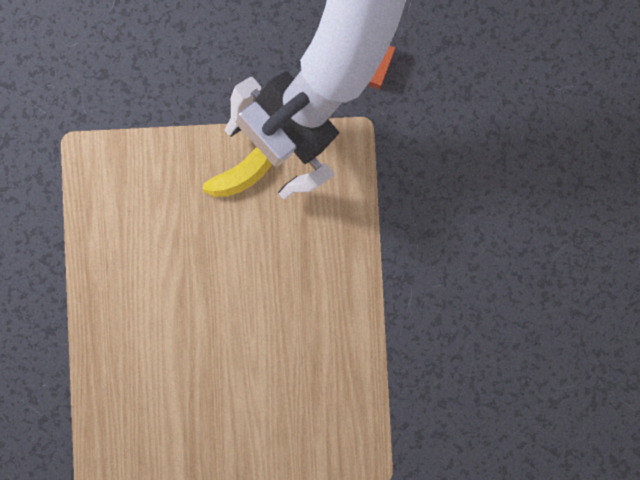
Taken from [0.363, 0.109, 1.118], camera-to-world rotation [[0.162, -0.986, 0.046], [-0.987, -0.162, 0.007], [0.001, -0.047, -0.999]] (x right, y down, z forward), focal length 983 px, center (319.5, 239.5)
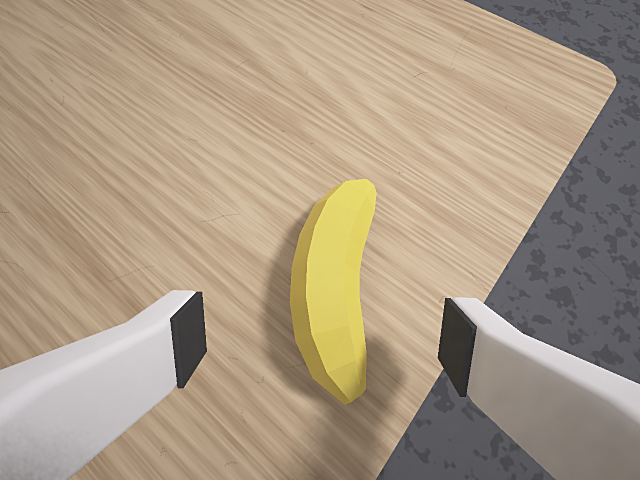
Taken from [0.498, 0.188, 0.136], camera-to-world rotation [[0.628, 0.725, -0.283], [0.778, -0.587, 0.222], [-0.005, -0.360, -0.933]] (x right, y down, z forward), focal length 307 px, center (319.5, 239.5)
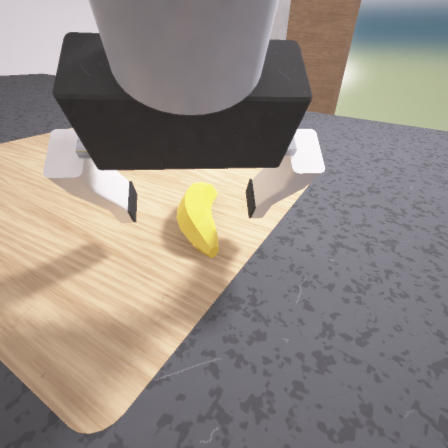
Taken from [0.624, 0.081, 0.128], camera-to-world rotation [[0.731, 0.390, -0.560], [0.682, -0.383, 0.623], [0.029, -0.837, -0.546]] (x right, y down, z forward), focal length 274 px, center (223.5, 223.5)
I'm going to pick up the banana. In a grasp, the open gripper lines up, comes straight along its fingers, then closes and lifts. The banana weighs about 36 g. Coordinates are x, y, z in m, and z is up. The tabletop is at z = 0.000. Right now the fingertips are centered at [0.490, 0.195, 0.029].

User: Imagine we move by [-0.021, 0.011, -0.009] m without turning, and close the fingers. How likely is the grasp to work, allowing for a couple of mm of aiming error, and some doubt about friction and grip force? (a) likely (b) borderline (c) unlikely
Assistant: b
